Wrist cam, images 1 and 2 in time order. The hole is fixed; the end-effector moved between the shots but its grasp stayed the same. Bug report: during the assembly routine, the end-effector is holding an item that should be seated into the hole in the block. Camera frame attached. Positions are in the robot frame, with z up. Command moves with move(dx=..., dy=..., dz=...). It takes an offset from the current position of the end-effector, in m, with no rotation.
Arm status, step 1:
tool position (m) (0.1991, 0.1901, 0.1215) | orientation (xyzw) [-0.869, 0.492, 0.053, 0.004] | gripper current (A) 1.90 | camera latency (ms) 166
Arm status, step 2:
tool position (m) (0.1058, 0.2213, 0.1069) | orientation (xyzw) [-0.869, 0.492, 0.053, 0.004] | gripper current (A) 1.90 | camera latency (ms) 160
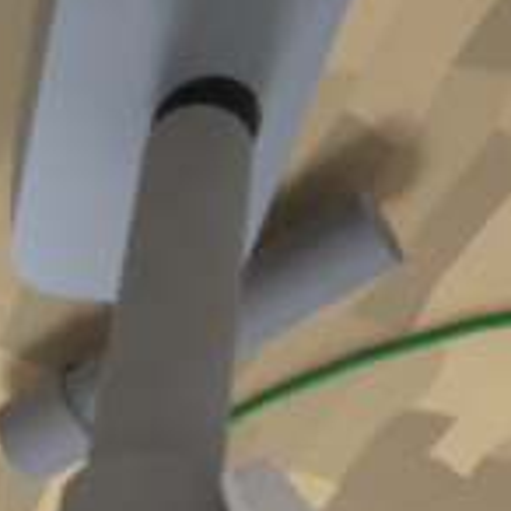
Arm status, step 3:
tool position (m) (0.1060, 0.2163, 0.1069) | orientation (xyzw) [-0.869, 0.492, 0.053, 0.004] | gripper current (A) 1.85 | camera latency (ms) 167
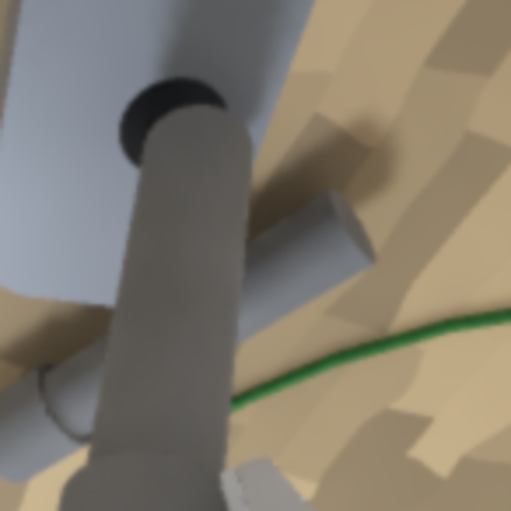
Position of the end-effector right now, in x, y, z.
(0.1060, 0.2163, 0.1069)
